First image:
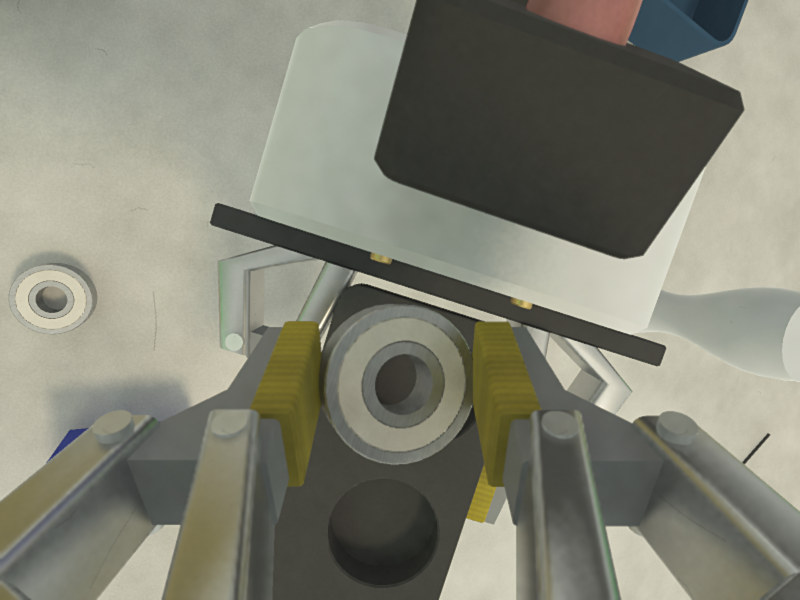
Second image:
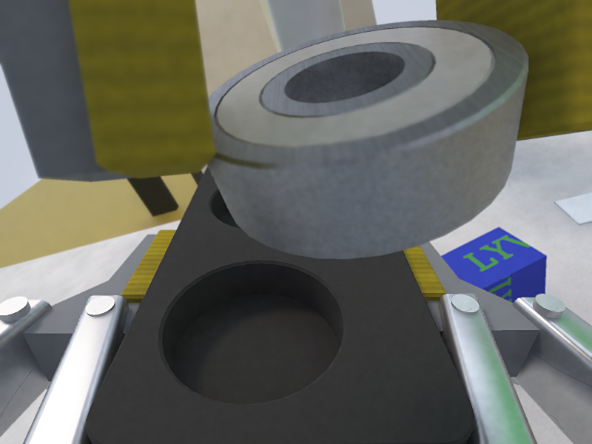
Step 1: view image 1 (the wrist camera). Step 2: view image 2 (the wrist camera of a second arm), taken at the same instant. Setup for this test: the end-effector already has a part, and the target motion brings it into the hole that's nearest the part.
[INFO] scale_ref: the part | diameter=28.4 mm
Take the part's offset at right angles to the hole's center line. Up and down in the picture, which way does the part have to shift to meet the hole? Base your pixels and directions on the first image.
Down
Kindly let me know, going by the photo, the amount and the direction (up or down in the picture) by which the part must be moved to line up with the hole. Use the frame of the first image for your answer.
Down, 9.6 mm
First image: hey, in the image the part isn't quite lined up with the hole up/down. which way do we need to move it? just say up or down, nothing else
down
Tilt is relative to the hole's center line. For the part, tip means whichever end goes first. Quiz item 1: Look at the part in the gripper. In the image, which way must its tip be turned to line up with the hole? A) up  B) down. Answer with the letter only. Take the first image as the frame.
A
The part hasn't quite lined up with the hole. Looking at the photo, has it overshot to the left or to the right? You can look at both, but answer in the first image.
It has overshot to the left.
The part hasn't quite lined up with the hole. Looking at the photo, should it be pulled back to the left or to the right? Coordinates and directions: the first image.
It should be pulled back to the right.
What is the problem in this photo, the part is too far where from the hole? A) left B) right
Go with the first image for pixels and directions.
A
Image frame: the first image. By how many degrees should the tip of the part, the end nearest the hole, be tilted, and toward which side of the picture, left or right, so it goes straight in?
16.4° to the right
